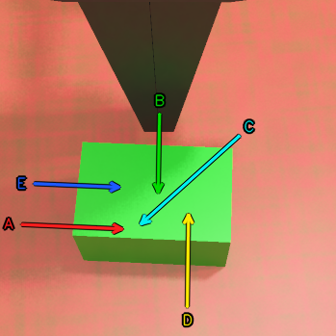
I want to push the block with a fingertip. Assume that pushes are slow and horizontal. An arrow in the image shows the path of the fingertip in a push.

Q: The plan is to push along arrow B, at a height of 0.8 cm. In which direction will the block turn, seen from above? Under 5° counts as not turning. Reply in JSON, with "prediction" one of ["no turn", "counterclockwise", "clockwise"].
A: {"prediction": "no turn"}

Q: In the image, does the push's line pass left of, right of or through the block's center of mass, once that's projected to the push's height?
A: Through it

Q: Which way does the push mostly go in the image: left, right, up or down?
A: down

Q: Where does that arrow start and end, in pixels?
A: From (159, 114) to (158, 191)
